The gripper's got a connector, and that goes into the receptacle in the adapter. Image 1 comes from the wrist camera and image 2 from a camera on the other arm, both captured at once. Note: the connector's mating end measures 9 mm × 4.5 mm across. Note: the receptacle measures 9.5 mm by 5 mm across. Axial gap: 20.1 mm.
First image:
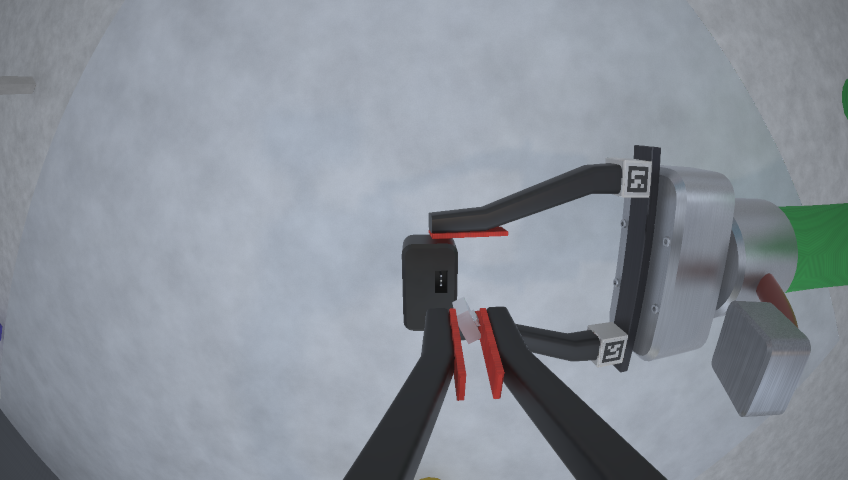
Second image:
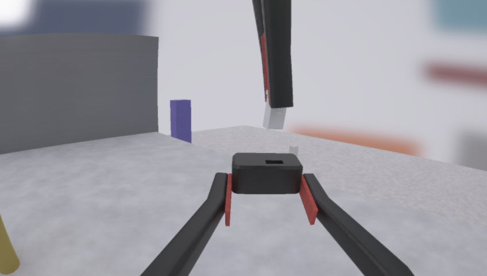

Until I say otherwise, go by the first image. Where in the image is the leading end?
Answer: (463, 309)
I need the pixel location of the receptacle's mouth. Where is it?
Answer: (441, 281)
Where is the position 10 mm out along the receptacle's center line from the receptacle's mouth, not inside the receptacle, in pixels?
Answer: (442, 291)
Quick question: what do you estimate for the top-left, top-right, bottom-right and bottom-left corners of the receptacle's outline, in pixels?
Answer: (435, 270), (447, 270), (447, 292), (435, 293)
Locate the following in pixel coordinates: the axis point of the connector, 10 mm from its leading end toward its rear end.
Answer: (466, 319)
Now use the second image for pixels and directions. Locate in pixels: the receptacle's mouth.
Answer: (274, 162)
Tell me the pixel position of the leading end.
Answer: (272, 128)
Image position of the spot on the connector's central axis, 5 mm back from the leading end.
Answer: (274, 118)
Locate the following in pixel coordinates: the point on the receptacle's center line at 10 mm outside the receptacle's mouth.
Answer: (275, 144)
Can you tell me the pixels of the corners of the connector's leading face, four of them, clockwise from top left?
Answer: (262, 126), (277, 127), (282, 129), (267, 129)
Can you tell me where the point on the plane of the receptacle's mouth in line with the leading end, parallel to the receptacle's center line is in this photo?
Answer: (270, 167)
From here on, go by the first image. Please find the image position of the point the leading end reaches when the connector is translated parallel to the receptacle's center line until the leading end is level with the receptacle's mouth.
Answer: (458, 288)
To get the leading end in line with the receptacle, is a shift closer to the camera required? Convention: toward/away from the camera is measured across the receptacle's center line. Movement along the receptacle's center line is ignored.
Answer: Yes
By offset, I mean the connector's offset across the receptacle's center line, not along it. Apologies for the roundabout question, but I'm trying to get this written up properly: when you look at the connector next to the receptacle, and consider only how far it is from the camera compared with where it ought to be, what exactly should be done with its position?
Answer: Move it closer to the camera
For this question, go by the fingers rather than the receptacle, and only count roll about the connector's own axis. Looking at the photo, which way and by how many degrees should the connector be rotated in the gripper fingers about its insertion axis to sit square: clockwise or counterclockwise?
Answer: clockwise, 27.5°
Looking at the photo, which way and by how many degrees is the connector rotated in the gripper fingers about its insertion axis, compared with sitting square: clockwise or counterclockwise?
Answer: counterclockwise, 27.5°
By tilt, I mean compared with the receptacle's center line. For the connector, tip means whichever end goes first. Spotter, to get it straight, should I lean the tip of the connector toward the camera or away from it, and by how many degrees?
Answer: Toward the camera, 6.7°
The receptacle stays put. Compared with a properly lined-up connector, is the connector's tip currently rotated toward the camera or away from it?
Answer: The tip is rotated 6.7° away from the camera.
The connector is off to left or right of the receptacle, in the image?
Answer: Right
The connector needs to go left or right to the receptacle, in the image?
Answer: Left
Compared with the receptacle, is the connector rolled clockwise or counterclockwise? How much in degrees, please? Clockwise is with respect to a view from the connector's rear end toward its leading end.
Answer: 27.5° counterclockwise
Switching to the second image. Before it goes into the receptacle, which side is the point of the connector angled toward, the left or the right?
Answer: It's angled toward the left.
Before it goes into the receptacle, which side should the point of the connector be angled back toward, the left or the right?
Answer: It should be angled back toward the right.
